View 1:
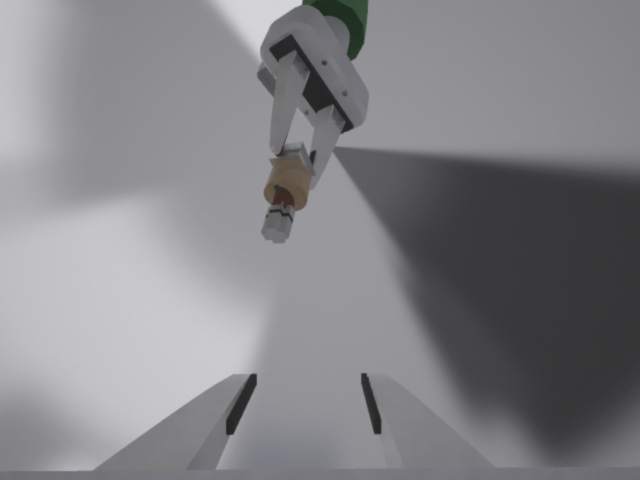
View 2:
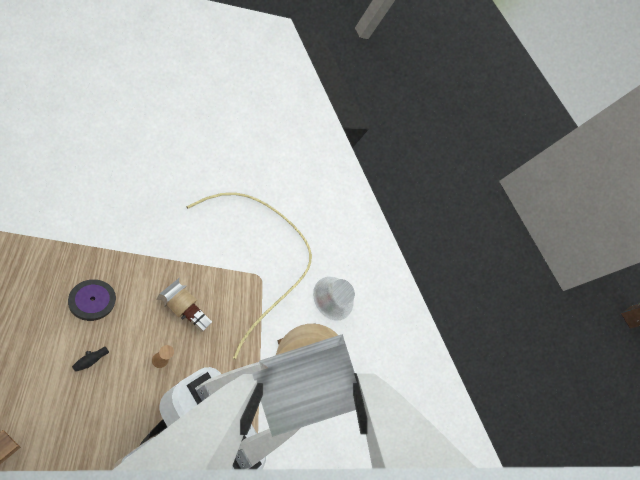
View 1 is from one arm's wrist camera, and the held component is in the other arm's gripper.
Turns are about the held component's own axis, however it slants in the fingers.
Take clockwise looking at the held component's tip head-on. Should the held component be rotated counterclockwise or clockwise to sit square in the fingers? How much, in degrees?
18° counterclockwise

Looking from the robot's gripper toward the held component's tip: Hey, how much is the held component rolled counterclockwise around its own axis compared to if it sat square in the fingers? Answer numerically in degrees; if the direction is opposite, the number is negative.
18
